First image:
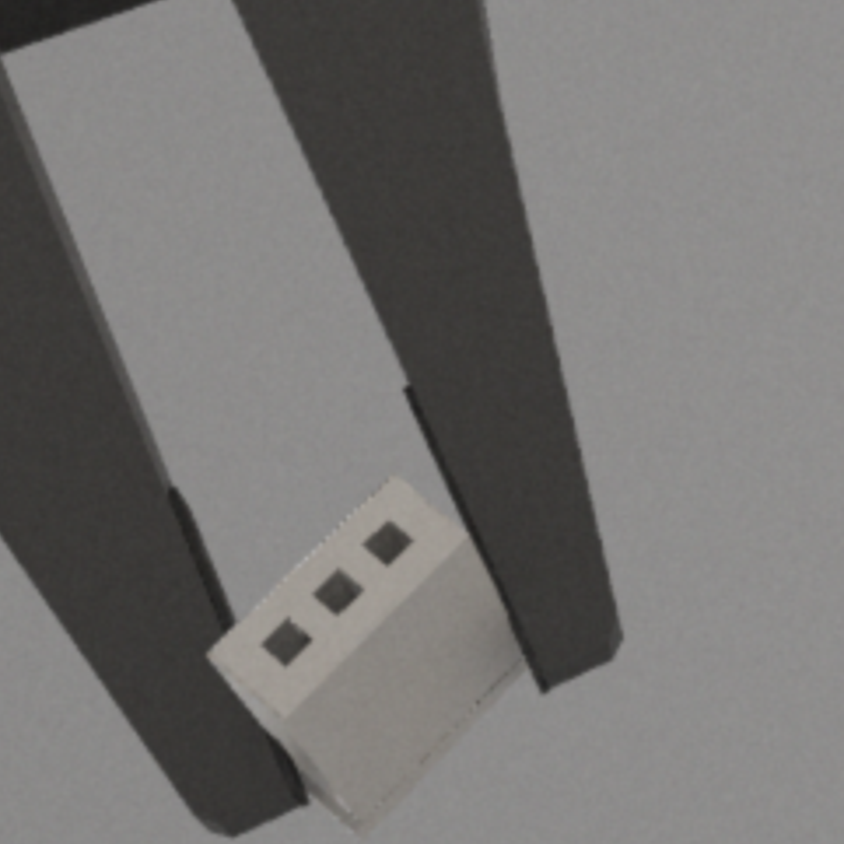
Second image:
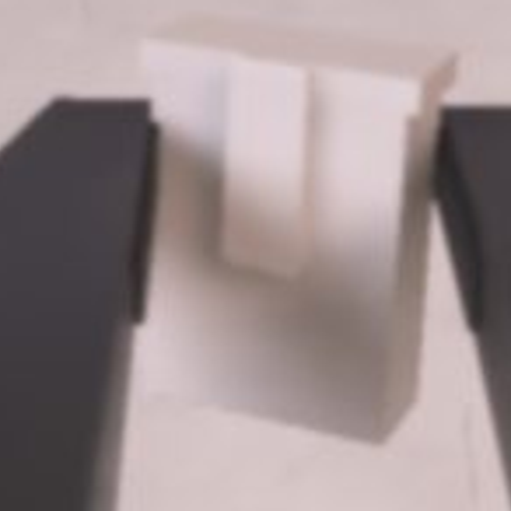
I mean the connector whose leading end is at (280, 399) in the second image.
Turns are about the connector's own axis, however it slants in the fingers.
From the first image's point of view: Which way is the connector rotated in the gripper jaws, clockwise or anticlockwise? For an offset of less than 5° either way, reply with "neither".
Anticlockwise
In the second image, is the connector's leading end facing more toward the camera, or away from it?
Away
